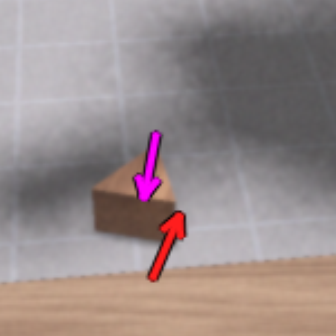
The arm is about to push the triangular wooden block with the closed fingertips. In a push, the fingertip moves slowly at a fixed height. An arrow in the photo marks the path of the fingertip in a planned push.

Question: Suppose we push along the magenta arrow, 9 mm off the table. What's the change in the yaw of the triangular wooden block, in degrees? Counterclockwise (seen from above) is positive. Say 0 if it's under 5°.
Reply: -36
